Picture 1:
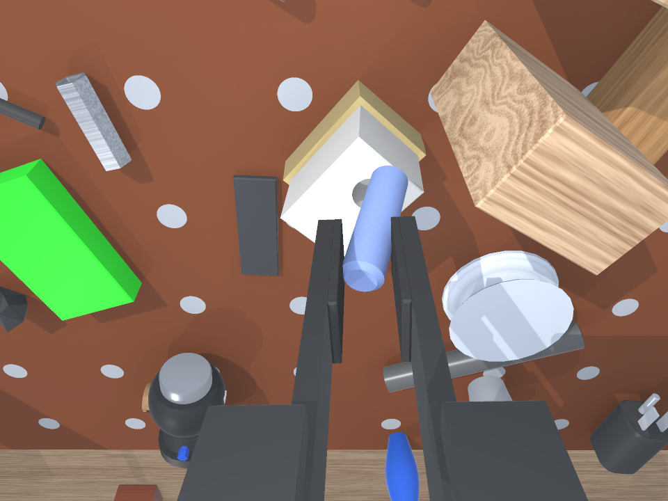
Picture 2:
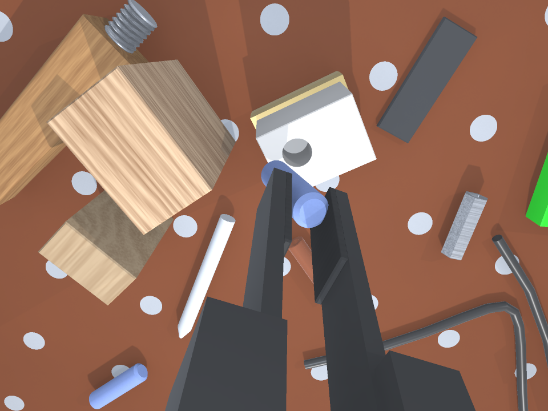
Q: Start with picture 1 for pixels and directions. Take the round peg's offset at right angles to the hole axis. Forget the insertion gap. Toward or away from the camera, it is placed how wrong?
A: Too much toward the camera
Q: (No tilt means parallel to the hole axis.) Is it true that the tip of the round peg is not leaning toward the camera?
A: No
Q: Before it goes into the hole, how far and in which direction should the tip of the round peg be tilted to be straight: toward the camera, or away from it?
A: 10° away from the camera
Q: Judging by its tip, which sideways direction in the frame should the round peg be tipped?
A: Left
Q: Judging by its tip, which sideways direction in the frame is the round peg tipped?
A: Right
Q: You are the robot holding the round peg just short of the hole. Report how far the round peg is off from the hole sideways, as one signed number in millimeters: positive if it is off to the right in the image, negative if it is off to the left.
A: +6.8 mm
